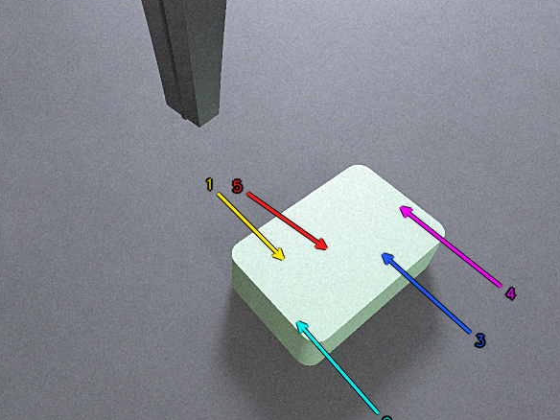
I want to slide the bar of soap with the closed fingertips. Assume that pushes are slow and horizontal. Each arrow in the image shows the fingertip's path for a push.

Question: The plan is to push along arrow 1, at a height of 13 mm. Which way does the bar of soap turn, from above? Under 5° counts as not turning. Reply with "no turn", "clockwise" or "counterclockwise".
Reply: counterclockwise
